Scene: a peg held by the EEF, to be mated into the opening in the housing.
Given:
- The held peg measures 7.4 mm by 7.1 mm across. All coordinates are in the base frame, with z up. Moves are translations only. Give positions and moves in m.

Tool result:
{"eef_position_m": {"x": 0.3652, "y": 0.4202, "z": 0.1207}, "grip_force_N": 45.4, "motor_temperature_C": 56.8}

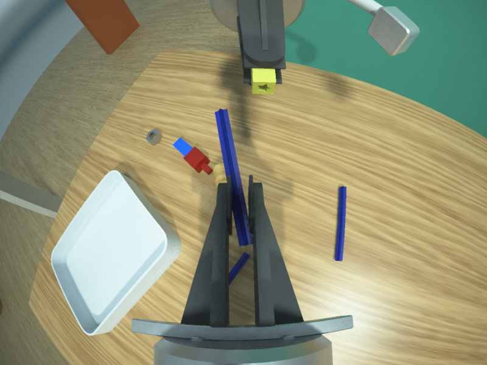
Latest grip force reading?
45.4 N
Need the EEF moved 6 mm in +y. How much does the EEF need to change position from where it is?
{"x": 0.0000, "y": 0.0060, "z": 0.0000}
